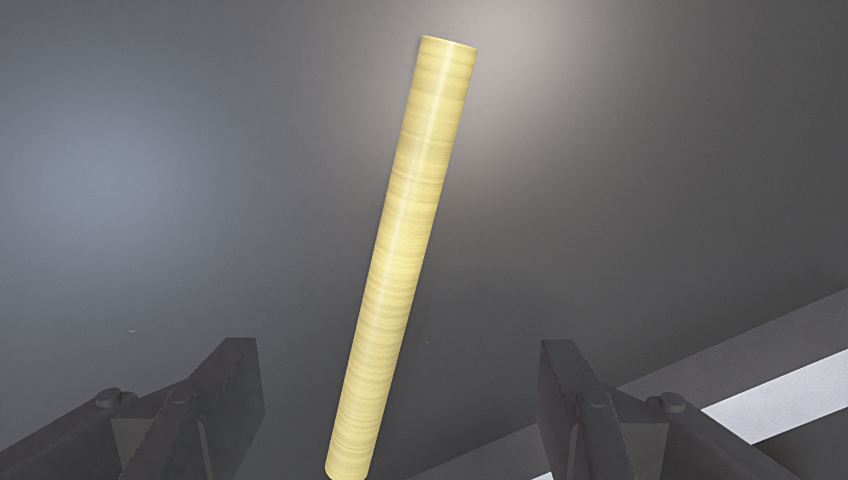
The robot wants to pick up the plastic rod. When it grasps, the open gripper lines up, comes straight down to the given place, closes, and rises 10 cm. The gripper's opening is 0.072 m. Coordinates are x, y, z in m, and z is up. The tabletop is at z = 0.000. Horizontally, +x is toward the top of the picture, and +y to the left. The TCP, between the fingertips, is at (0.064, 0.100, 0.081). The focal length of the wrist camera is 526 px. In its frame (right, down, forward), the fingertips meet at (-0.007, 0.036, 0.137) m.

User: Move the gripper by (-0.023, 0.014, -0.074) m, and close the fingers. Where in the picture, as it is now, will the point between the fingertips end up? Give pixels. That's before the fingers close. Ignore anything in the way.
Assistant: (378, 322)

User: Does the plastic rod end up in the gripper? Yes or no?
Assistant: Yes

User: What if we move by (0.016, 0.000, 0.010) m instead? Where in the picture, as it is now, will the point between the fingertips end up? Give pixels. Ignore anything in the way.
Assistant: (394, 343)

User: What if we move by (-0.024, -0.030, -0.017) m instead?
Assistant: (502, 415)
